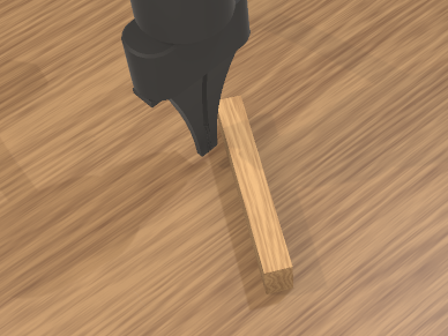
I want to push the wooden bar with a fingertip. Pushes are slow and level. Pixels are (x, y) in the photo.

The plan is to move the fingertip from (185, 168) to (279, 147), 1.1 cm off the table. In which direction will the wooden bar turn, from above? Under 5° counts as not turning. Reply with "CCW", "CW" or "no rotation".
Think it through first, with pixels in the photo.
In the photo, it goes mostly right.
The center of mass is at (253, 190).
The push's line passes above the center of mass.
Pushing right, above the center of mass, turns it clockwise.
Answer: CW
